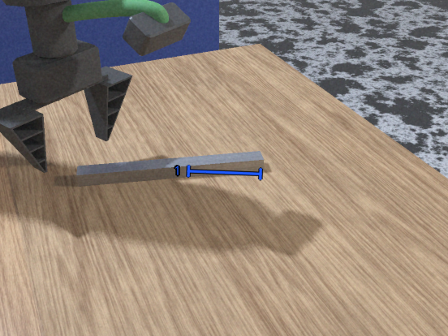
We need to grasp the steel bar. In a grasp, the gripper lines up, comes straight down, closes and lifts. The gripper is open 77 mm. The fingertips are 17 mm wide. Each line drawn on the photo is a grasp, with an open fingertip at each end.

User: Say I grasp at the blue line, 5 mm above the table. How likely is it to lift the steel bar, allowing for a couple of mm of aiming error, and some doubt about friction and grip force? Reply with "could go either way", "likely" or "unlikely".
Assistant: unlikely
